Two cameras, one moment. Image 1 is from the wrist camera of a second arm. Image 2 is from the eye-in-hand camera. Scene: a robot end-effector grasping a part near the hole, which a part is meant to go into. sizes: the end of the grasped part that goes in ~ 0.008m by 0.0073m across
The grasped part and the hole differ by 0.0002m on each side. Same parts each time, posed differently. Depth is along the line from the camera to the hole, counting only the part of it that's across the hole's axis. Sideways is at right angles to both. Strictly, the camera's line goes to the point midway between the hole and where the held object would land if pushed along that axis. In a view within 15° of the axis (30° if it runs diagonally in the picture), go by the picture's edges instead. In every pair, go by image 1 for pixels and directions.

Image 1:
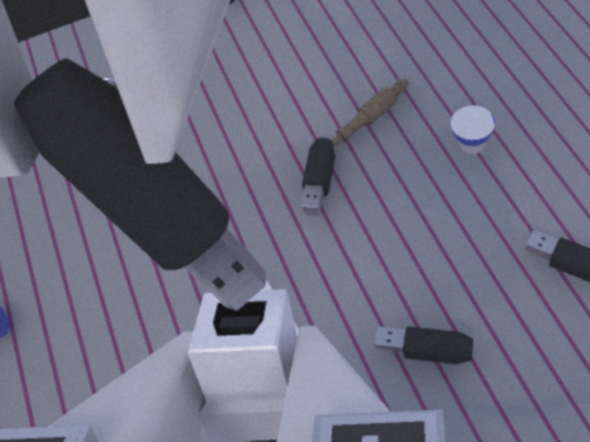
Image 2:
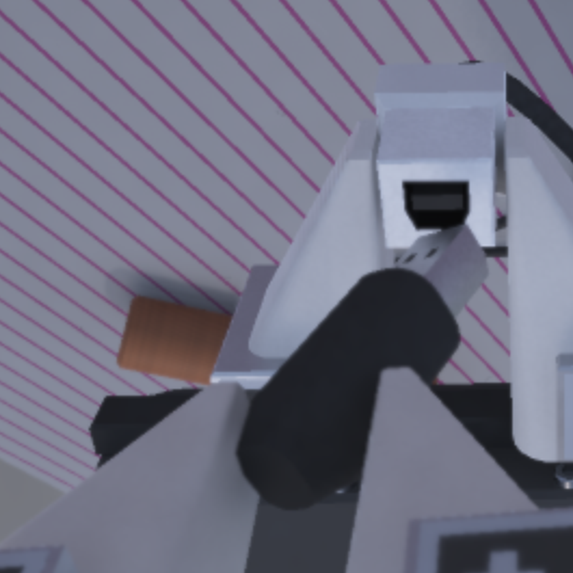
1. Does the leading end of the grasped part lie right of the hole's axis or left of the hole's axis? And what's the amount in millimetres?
Right, 2 mm

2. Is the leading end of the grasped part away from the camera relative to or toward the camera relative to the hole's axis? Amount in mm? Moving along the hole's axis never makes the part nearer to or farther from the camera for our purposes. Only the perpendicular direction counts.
Toward, 2 mm

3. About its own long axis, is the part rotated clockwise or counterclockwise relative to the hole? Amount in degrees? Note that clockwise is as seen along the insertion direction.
Counterclockwise, 30°
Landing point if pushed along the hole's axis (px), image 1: (255, 324)

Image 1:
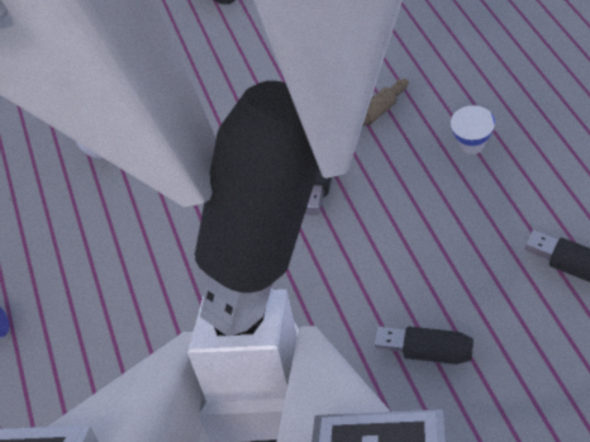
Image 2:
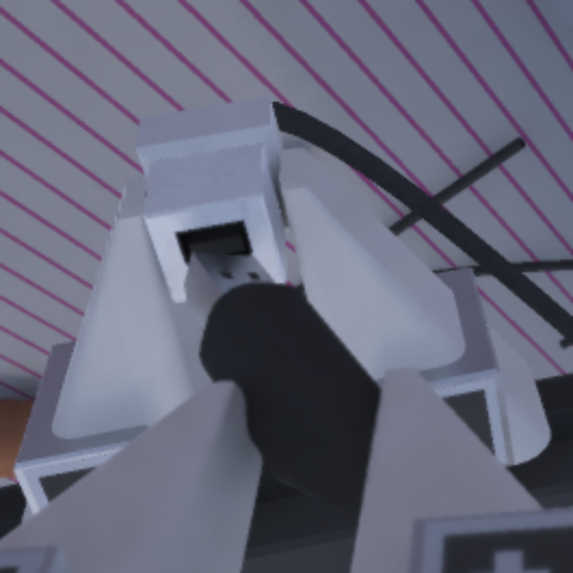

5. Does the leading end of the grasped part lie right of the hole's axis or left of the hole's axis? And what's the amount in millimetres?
Left, 1 mm

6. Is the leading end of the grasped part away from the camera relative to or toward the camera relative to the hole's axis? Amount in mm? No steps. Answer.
Toward, 2 mm

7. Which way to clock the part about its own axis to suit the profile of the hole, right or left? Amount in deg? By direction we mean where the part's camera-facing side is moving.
Right, 29°
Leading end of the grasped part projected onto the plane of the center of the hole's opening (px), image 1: (232, 327)

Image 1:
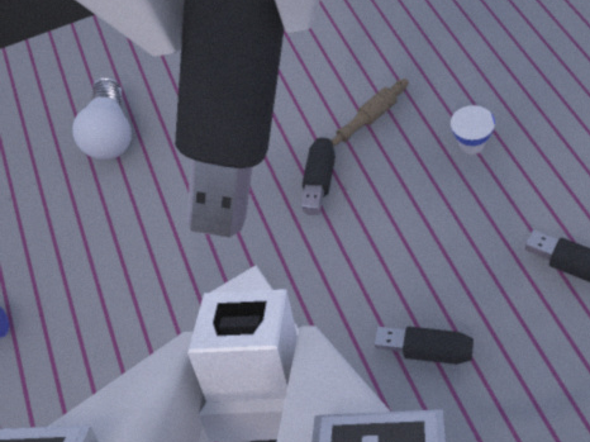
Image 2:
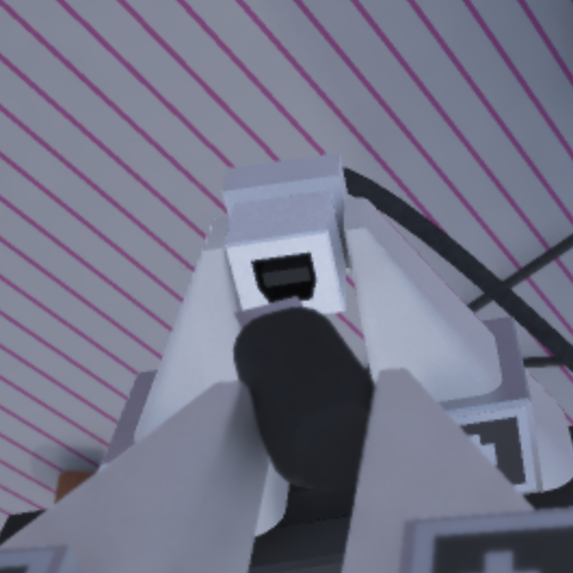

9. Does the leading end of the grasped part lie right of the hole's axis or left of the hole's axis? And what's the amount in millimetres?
Right, 1 mm

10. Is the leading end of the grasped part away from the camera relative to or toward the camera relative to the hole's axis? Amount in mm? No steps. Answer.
Away, 3 mm

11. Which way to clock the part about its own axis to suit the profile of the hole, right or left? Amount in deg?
0°

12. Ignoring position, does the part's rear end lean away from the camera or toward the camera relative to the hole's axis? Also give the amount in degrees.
Away, 6°
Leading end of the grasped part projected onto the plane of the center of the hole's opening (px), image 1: (239, 306)

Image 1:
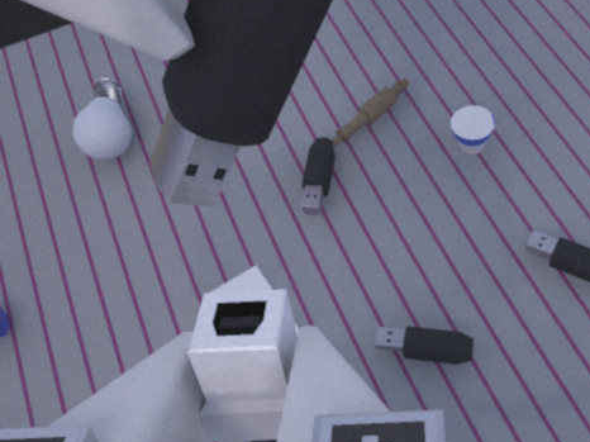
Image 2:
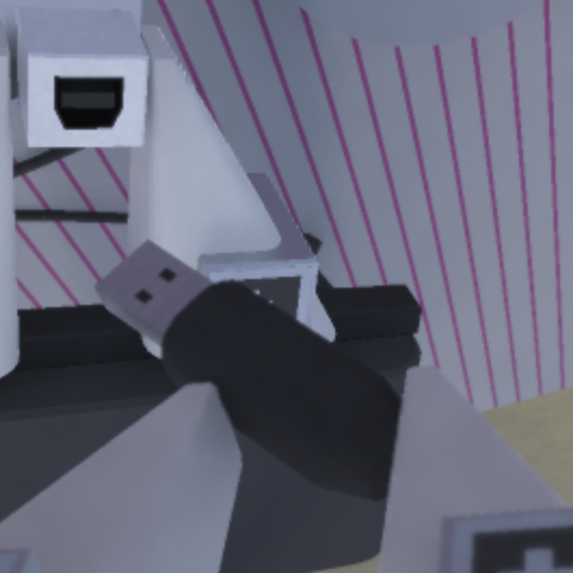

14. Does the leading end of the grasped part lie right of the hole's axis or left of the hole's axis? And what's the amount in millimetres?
Left, 2 mm

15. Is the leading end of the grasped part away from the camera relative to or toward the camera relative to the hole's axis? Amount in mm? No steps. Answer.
Toward, 5 mm

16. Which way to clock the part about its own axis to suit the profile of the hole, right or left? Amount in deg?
Left, 24°
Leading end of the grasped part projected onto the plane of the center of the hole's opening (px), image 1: (235, 343)
